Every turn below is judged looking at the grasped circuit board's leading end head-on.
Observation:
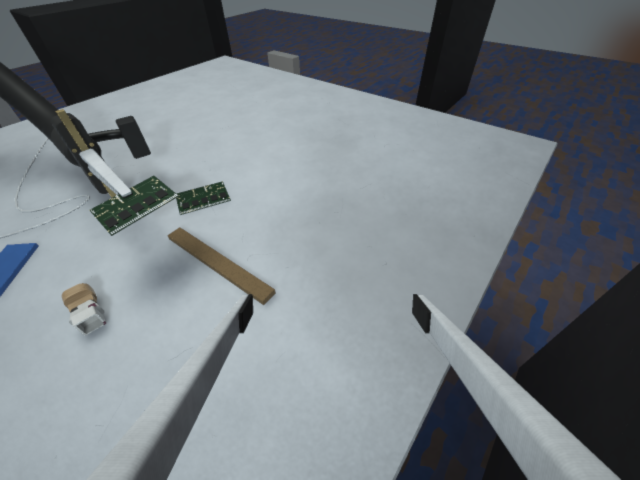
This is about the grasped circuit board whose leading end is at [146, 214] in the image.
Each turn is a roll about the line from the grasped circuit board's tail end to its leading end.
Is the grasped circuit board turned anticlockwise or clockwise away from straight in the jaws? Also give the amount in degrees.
anticlockwise, 4°

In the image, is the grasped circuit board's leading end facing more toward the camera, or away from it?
toward

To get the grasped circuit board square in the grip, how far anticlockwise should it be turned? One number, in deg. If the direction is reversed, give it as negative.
-4
